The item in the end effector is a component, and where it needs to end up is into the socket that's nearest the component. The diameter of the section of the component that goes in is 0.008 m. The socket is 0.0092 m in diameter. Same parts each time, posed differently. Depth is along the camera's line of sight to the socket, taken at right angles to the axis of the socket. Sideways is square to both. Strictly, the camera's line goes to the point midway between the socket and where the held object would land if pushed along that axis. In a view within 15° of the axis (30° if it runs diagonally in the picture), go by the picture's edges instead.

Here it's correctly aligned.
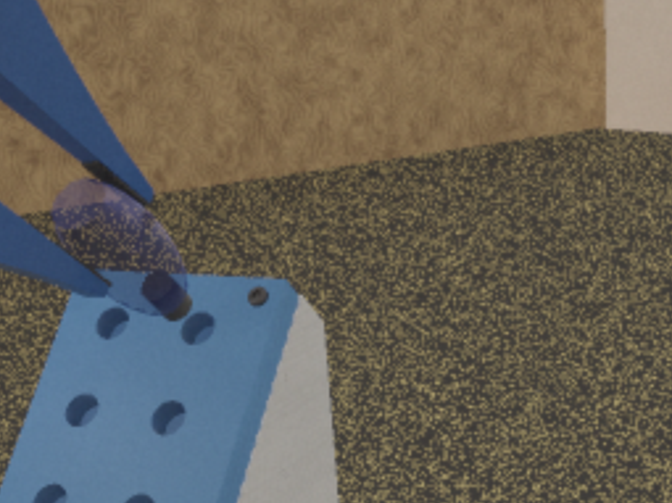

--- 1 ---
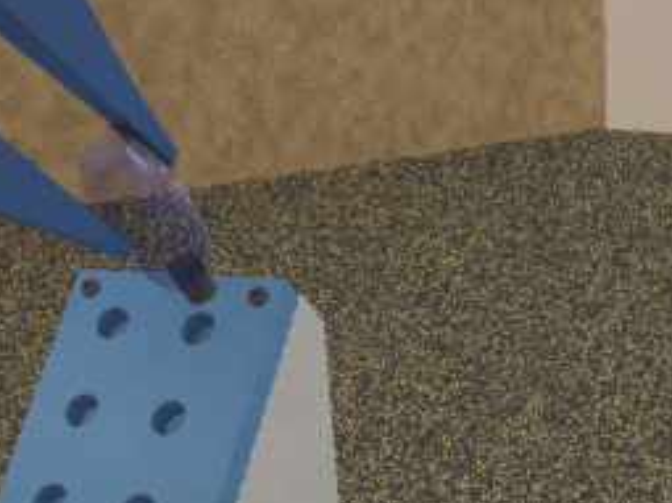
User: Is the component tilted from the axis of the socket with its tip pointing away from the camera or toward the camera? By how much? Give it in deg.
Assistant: toward, 17.0 deg
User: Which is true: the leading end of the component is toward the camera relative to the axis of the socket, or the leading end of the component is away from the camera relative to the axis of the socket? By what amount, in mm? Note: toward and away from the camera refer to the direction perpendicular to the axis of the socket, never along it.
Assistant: away, 1 mm
